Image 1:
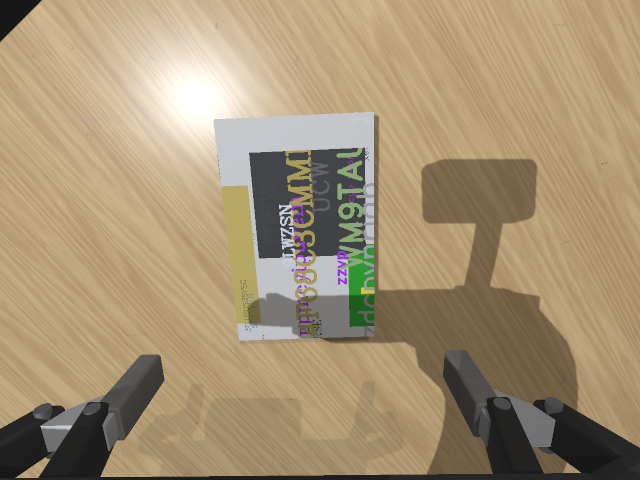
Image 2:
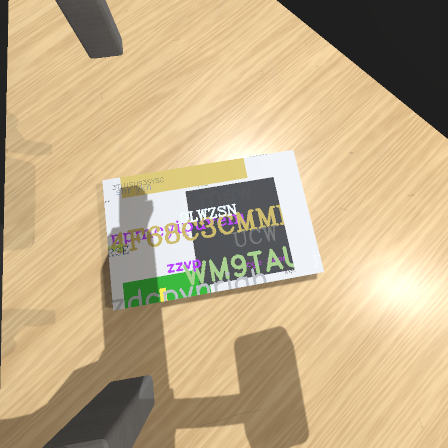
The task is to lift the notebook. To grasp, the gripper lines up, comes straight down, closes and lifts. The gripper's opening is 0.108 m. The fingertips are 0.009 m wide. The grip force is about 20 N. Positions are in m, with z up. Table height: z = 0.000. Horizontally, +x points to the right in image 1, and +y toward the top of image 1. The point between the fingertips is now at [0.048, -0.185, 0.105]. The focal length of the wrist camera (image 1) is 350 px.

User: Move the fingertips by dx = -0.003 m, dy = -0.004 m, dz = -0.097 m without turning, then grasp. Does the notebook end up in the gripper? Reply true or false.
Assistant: true

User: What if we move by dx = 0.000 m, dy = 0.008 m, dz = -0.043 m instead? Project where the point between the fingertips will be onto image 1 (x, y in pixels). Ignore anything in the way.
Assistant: [307, 299]

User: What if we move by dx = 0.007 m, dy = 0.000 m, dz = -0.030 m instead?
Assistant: [321, 326]

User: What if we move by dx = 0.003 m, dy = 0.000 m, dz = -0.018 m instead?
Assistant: [311, 340]
